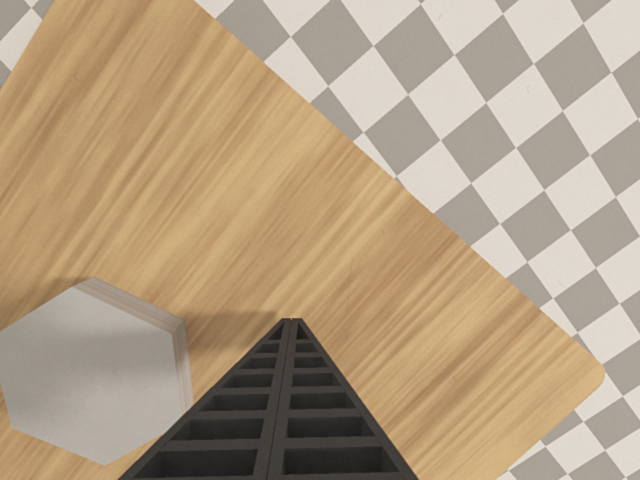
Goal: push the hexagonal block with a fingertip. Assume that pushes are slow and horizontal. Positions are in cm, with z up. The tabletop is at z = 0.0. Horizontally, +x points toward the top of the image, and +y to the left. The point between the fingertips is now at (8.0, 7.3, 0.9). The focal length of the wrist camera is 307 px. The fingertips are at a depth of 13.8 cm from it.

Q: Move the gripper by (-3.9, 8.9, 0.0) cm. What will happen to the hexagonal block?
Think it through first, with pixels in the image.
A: The push goes from (292, 336) to (102, 414).
In the image, it goes mostly left.
The center of mass is at (99, 372). Projected to the push's height, it's at (96, 375).
The push's line passes below the center of mass.
Pushing left, below the center of mass, turns it clockwise.
Answer: It slides, and turns clockwise by about 20° (seen from above).

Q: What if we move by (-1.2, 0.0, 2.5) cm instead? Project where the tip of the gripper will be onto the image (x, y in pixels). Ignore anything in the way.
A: (288, 398)

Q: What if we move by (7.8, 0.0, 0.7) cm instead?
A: (287, 156)
